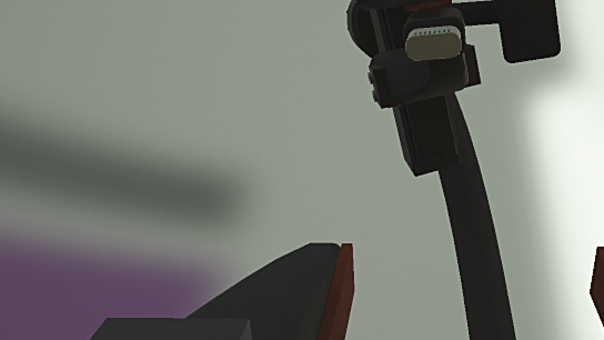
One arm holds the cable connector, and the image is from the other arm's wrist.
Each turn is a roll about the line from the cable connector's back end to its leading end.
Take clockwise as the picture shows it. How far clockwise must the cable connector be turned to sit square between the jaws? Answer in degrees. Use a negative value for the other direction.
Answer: -6
